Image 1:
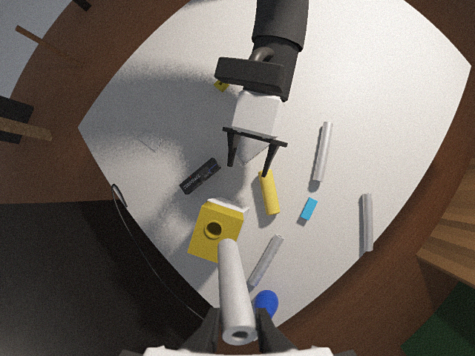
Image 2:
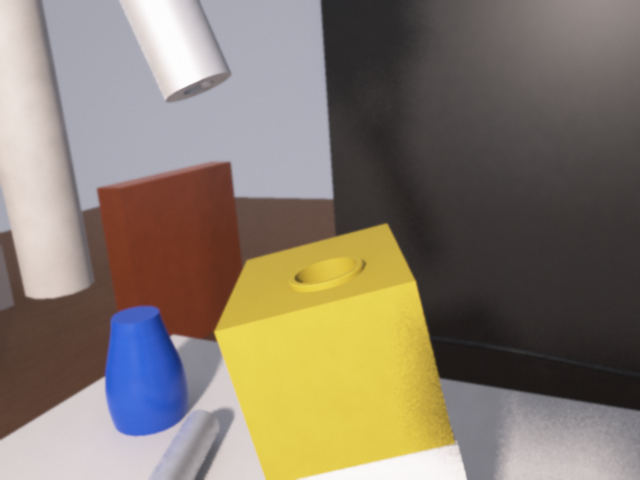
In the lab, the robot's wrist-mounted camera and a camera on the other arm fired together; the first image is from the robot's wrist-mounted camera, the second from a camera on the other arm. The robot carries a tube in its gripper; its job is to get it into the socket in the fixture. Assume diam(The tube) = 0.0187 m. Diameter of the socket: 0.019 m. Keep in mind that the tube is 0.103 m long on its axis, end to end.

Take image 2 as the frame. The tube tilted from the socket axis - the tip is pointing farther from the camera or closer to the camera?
Closer
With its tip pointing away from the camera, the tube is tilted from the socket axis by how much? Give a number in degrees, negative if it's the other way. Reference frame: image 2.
-6
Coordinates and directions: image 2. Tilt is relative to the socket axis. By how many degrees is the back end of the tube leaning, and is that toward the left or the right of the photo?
7°, toward the left.
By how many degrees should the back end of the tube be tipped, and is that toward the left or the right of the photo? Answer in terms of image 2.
7°, toward the right.
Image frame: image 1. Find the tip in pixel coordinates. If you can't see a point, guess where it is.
(227, 247)
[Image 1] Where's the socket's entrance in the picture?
(213, 229)
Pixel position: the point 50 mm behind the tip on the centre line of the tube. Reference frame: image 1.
(231, 278)
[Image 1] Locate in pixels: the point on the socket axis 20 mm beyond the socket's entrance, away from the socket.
(211, 234)
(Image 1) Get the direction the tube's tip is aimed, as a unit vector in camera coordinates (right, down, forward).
[-0.10, -0.13, 0.99]
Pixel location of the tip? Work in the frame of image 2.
(198, 87)
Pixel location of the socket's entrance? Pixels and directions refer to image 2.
(325, 269)
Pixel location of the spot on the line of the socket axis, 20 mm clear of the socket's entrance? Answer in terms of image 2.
(306, 205)
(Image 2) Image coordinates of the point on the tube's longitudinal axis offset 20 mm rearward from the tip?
(166, 14)
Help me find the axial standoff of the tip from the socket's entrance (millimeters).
58.8 mm
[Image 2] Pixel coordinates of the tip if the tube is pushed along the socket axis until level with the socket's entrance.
(263, 291)
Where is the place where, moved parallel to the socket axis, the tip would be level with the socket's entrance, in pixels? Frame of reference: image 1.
(229, 230)
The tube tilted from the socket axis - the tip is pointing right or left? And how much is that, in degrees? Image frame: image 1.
Left, 8°
